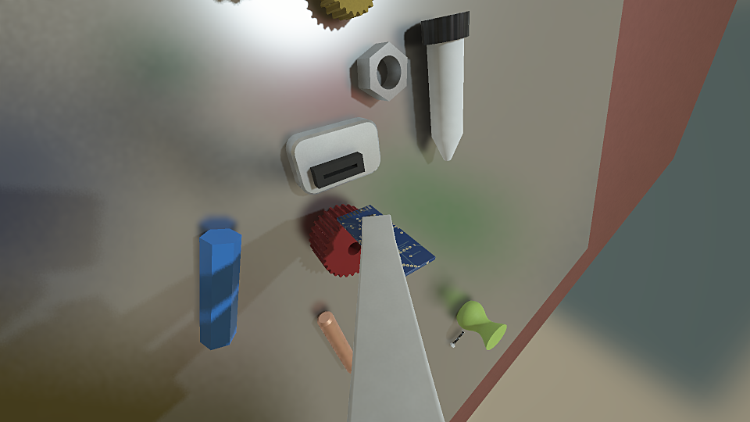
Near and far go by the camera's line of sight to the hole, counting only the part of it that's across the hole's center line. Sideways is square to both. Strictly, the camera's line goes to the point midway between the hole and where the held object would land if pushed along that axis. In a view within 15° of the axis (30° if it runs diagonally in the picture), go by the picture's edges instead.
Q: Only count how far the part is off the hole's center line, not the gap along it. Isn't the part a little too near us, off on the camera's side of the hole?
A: No
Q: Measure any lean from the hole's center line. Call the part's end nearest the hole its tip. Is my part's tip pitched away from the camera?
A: No.
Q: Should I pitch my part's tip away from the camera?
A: Yes.
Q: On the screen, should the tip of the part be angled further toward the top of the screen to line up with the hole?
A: No
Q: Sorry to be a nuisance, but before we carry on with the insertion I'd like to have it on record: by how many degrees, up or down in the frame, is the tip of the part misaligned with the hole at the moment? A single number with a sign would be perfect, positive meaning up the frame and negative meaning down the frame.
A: +2.3°
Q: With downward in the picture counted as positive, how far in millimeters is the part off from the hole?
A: +14.5 mm
